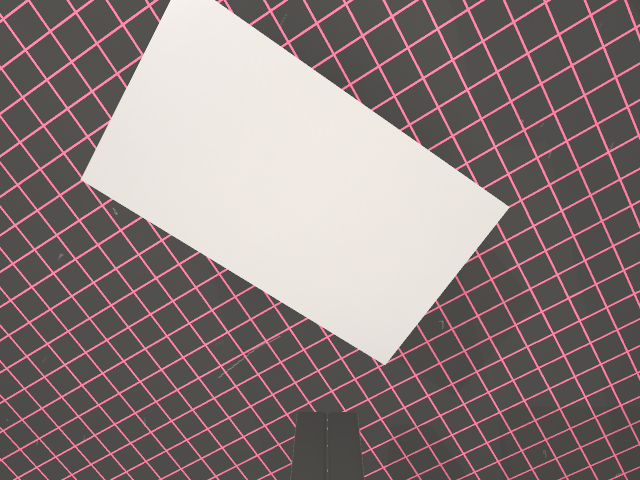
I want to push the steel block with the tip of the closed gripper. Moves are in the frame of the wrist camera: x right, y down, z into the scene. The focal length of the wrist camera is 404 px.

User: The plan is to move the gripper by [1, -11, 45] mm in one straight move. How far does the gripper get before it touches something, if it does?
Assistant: All the way

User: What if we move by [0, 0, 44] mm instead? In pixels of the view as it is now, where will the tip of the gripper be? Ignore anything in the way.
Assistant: [325, 391]

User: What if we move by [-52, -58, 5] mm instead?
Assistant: [161, 255]

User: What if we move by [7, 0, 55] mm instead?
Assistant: [342, 382]
